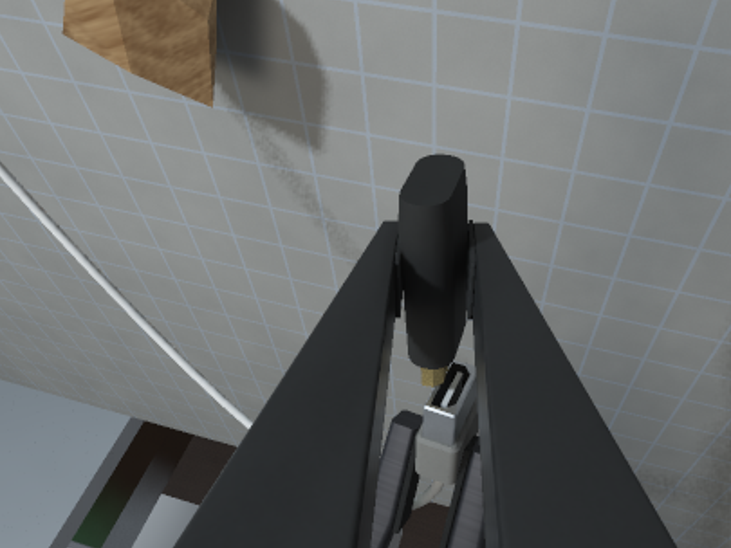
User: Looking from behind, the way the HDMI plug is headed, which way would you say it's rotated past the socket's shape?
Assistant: Counterclockwise.

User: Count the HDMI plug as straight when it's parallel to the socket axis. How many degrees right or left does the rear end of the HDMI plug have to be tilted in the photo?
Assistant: 4° right.

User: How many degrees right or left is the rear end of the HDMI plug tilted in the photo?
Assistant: 4° left.

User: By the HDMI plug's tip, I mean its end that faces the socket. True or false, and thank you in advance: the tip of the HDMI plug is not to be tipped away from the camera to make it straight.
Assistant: True

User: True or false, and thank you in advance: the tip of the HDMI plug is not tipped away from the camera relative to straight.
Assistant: False

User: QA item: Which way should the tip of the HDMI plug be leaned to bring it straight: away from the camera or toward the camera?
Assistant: The tip should be leaned 2° toward the camera.

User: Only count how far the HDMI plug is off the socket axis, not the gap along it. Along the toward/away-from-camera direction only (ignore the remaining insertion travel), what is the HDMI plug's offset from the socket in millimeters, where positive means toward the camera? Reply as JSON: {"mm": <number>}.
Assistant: {"mm": -2.7}

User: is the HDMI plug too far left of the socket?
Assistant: yes
